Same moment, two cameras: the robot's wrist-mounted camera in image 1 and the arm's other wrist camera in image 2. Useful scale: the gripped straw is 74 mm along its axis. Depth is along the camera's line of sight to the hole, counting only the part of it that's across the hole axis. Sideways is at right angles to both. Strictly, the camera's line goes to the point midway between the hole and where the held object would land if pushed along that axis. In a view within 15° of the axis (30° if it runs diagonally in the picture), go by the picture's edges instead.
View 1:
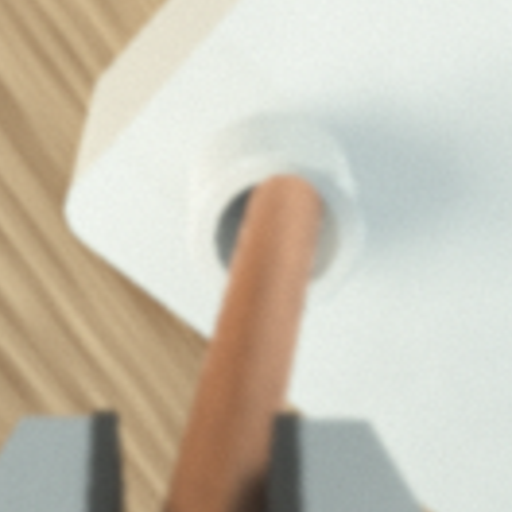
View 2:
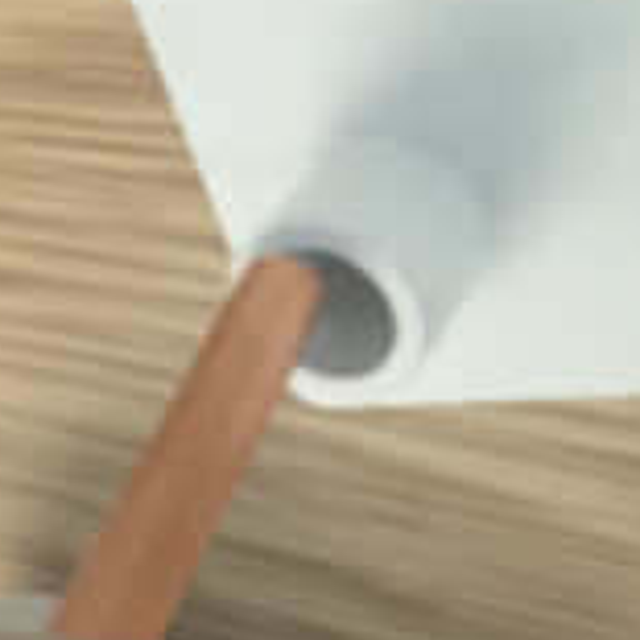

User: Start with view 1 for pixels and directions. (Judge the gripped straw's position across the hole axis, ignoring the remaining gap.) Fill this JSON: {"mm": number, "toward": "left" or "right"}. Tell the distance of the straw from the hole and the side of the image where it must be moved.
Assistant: {"mm": 1.1, "toward": "left"}
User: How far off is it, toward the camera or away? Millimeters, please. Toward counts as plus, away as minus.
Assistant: +2.9 mm
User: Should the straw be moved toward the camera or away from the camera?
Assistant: away from the camera
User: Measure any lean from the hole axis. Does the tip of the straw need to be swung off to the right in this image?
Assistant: No.
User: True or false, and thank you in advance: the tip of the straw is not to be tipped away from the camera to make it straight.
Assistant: False
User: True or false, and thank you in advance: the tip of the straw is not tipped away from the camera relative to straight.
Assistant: True
